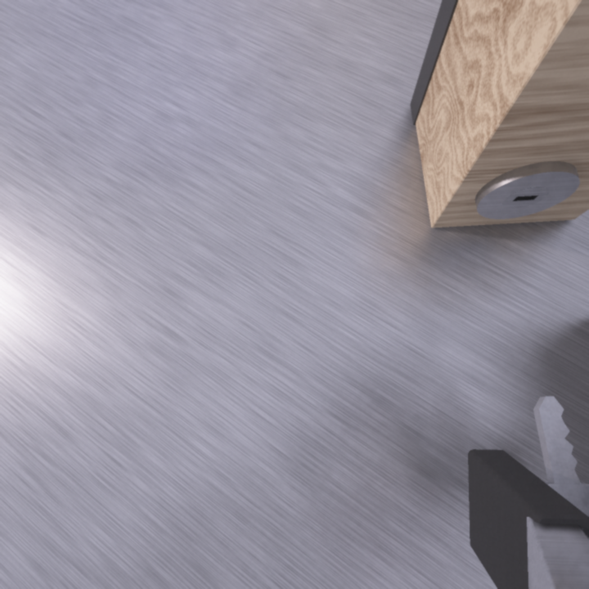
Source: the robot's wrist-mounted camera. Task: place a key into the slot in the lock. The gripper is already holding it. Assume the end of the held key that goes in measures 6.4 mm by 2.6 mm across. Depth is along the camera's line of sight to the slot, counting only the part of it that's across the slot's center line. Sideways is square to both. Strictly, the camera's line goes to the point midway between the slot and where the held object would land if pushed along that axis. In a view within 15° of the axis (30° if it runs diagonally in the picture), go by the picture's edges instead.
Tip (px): (546, 396)
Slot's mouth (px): (525, 198)
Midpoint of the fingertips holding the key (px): (558, 500)
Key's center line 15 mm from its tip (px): (561, 462)
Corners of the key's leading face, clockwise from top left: (539, 397), (545, 396), (553, 396), (547, 397)
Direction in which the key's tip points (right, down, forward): [0.01, -0.94, 0.35]
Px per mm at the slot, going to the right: 3.9
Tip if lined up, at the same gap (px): (572, 395)
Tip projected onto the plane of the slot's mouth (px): (501, 189)

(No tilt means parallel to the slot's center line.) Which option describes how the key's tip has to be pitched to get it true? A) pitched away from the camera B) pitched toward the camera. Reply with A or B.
B

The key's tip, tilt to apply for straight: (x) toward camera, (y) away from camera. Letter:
x

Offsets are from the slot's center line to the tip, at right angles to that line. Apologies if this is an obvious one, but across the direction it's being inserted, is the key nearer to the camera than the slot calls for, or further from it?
nearer

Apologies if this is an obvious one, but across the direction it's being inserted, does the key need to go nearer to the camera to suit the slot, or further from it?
further
